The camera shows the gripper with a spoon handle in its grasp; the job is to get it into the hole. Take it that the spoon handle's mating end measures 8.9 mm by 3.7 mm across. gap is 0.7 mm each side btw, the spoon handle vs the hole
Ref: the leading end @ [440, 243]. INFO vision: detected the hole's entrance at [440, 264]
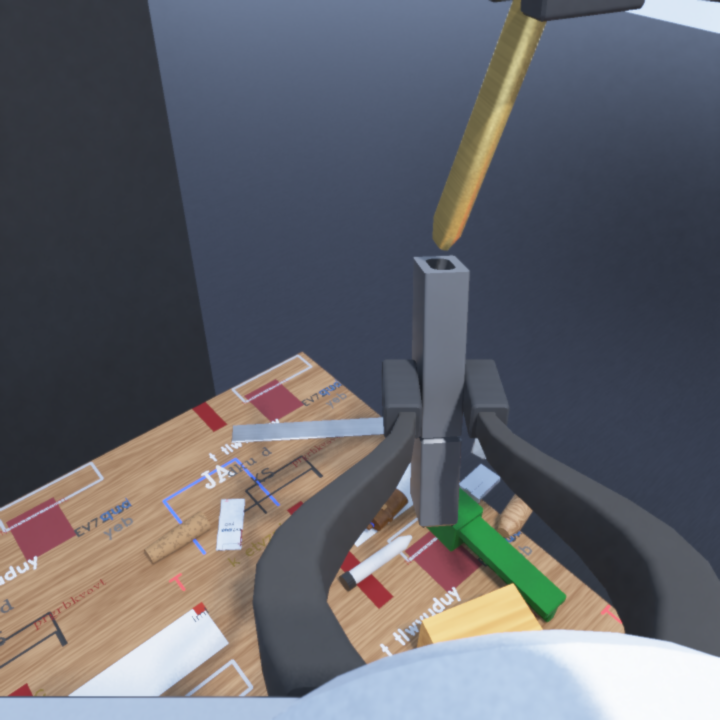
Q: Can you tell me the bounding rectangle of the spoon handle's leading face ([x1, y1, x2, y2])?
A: [432, 236, 448, 250]
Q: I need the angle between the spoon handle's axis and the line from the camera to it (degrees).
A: 66
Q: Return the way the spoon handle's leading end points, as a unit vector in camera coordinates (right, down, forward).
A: [-0.26, 0.77, 0.59]
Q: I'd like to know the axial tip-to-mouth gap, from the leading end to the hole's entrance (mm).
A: 4.1
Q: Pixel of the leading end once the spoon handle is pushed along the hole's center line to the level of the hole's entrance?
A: [439, 263]
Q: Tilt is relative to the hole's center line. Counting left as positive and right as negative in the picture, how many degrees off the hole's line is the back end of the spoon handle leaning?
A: -18°
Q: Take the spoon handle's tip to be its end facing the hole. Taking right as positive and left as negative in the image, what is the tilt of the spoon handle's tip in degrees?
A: -18°
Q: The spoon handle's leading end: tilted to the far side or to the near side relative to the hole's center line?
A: far side
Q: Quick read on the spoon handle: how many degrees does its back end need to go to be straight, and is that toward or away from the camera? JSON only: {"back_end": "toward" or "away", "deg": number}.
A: {"back_end": "away", "deg": 14}
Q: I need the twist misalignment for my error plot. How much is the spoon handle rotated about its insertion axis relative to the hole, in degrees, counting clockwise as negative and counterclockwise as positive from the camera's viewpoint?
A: 13°
